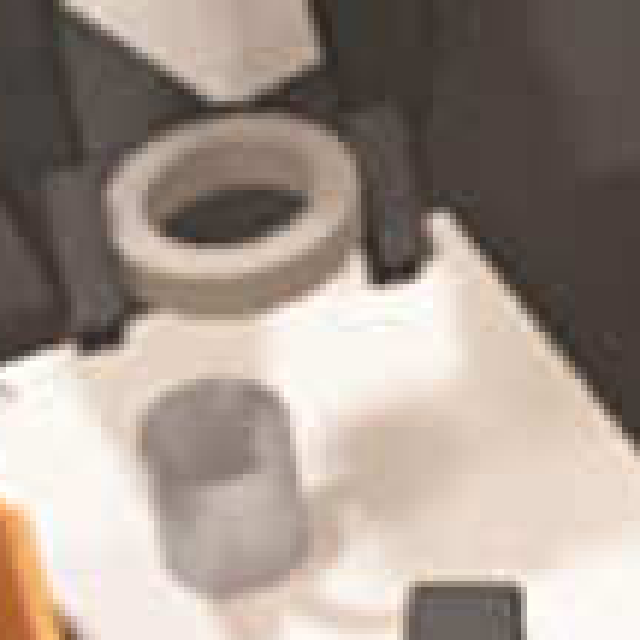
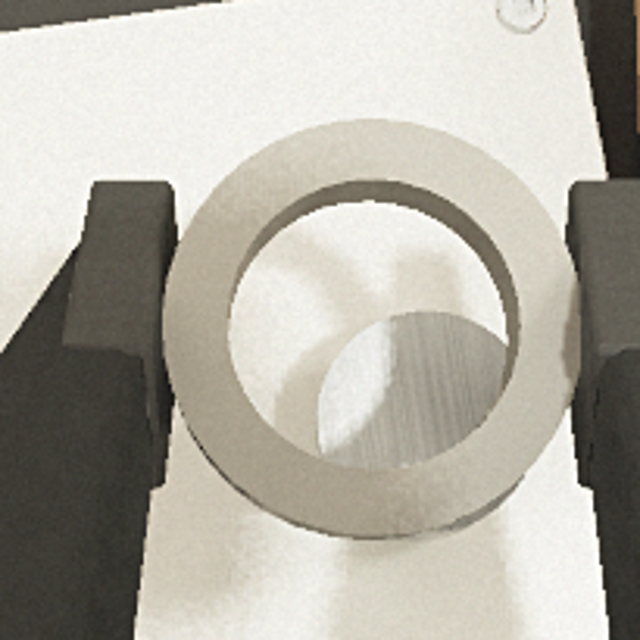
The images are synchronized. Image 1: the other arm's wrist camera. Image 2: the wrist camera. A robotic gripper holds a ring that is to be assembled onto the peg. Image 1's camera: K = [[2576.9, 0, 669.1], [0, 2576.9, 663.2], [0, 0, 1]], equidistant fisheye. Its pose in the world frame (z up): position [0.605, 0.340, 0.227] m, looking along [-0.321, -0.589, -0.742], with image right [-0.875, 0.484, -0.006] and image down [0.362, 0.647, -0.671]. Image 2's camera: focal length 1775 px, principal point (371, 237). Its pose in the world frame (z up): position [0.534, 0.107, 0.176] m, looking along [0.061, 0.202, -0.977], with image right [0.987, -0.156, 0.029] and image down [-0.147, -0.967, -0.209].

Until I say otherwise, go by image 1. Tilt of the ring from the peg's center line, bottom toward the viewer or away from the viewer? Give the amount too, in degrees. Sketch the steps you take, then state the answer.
If it were straight, the ring would be seen about 52° from end-on
It's seen about 52° from end-on
Its top leans 52 - 52 = 0°
Answer: 0°
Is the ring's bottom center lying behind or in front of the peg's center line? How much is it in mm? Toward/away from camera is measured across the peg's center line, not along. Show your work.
Bottom at (238, 238), peg at (214, 429)
Gap along the axis ≈ 28.5 mm
Pushed straight on, it lands at (267, 430)
Its miss has a component of 10.8 px toward the viewer
Scale that way ≈ 5.72 px/mm
Offset = 10.8 / 5.72 = 1.9 mm
Answer: in front, 1.9 mm
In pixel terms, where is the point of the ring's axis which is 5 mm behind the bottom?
(231, 203)
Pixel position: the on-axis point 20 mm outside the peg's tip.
(191, 297)
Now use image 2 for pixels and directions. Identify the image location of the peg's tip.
(428, 420)
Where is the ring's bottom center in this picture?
(368, 337)
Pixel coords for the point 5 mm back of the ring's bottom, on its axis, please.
(373, 325)
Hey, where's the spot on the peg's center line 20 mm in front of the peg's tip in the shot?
(444, 390)
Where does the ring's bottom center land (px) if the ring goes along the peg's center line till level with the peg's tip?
(359, 389)
